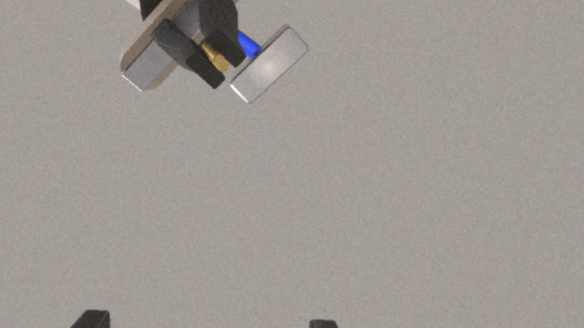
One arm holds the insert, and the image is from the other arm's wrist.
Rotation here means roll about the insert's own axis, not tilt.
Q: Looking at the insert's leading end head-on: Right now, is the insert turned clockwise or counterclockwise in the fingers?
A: clockwise
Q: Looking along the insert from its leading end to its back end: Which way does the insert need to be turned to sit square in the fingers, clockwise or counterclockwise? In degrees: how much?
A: counterclockwise, 4.9 deg
